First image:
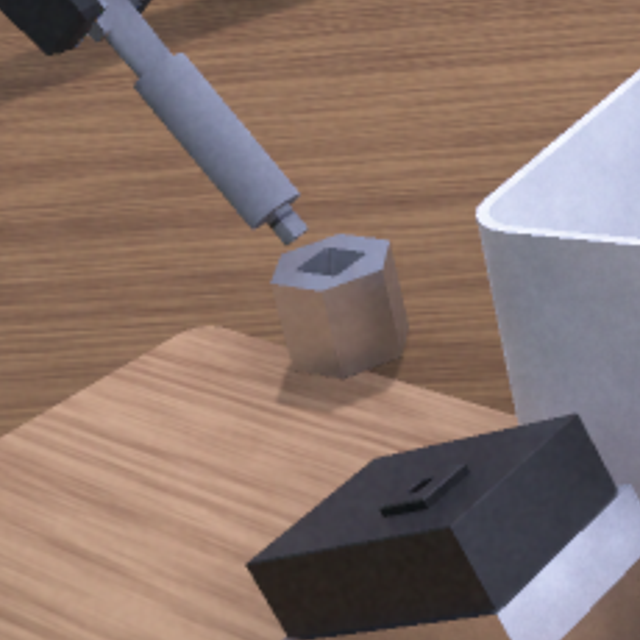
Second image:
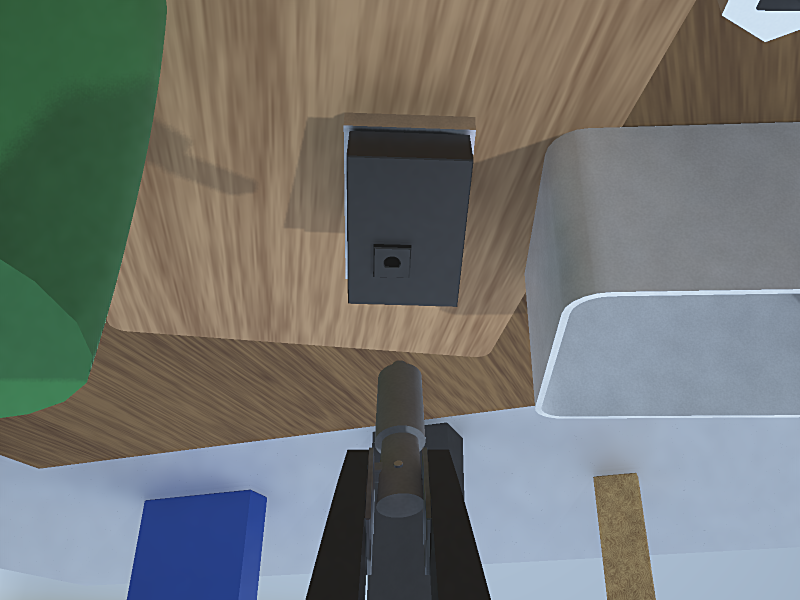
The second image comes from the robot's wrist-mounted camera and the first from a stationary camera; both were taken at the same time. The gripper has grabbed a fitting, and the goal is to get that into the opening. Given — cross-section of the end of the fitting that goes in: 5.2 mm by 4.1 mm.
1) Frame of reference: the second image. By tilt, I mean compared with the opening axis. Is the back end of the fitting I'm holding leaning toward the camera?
Yes.

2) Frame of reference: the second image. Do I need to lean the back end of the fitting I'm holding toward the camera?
No.

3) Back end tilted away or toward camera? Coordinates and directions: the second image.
toward

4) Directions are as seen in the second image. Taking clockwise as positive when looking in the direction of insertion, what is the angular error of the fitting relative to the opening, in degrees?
-9°

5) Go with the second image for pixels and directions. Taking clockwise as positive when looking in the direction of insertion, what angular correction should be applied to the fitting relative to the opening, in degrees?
9°

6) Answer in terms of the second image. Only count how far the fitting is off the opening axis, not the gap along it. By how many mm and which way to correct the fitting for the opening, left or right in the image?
2.7 mm left
